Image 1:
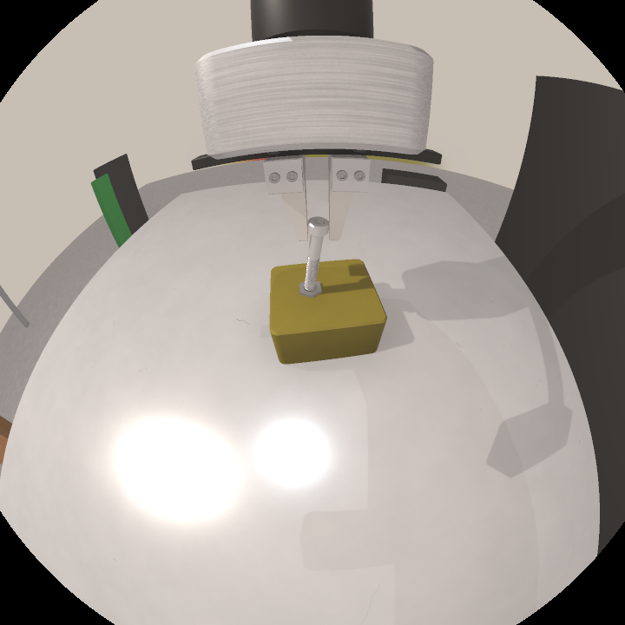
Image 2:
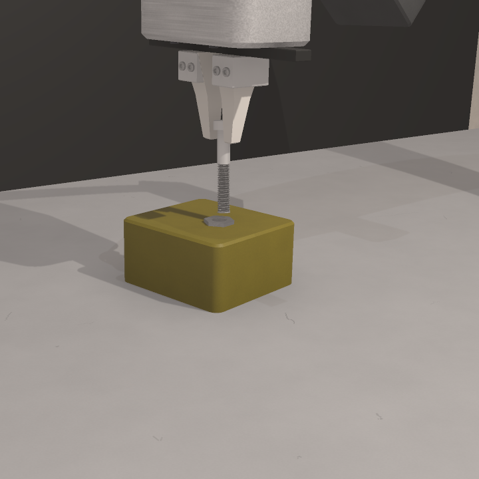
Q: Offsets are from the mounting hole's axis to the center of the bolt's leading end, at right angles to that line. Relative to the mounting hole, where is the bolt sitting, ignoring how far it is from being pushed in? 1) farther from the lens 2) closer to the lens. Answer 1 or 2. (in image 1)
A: 2

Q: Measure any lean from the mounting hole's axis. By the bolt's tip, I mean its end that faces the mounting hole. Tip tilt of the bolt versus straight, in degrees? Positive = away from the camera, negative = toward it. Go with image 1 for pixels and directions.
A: +6°

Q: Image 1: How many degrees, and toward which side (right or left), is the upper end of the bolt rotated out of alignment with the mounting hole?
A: 8° to the right

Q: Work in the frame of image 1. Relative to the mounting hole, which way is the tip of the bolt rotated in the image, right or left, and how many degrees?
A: Left, 8 degrees
